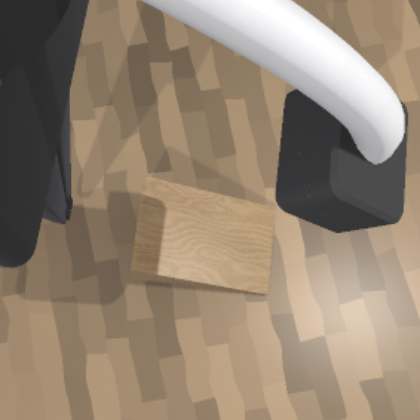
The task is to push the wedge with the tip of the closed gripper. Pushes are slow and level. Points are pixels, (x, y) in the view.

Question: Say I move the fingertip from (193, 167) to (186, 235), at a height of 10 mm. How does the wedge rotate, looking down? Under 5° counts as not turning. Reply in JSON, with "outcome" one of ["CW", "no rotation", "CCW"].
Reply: {"outcome": "no rotation"}

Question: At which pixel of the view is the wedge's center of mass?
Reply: (187, 237)
